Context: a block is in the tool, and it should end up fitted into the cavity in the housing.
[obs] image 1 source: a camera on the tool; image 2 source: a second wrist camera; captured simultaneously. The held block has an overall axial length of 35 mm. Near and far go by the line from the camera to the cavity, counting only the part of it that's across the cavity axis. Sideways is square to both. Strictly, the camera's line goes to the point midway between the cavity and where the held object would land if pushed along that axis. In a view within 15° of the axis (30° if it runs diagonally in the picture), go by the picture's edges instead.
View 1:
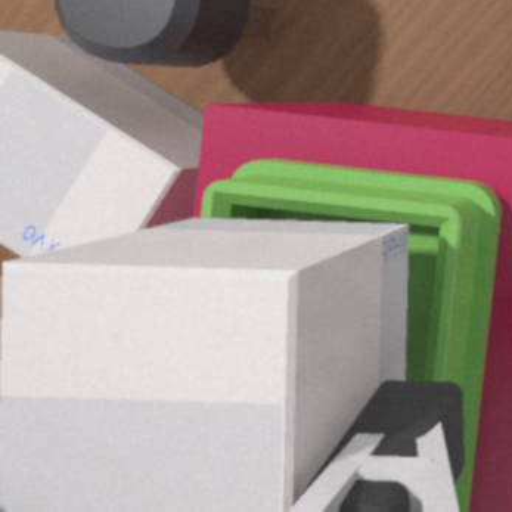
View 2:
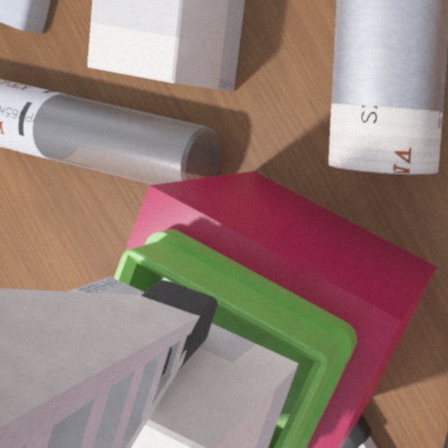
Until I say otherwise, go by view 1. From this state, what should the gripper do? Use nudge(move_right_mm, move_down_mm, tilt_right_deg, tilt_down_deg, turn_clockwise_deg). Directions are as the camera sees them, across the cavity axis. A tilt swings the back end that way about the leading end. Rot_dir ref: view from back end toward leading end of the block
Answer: nudge(0.0, 0.3, 0, 0, 5)
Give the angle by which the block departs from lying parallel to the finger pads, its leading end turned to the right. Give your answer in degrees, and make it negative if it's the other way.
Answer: 0.0
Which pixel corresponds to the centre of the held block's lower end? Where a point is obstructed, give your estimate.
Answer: (299, 396)
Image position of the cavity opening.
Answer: (312, 389)
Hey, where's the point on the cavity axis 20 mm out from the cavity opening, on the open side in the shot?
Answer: (239, 442)
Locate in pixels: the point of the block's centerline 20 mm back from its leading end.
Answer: (221, 453)
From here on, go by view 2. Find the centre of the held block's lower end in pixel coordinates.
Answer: (186, 374)
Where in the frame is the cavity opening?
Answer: (197, 367)
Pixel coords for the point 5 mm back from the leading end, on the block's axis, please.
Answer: (172, 383)
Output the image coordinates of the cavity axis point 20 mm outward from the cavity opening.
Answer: (138, 408)
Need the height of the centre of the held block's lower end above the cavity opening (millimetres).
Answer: 4
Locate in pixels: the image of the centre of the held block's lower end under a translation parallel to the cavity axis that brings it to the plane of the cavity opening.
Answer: (196, 366)
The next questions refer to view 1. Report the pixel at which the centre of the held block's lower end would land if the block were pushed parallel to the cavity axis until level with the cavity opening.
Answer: (312, 386)
